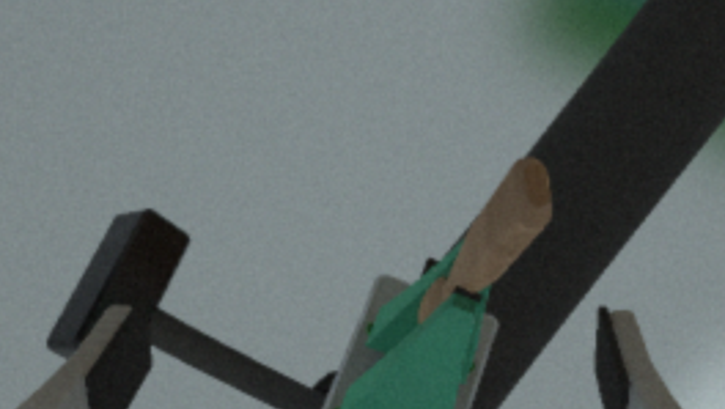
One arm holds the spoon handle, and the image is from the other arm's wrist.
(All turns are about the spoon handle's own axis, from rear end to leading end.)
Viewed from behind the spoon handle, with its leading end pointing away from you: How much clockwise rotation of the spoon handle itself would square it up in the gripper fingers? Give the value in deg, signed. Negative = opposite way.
-24
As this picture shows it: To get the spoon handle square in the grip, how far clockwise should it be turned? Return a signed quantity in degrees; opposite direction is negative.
24
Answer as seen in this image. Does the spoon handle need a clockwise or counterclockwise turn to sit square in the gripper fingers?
clockwise
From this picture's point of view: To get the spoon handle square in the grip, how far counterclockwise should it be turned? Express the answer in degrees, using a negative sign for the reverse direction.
-24
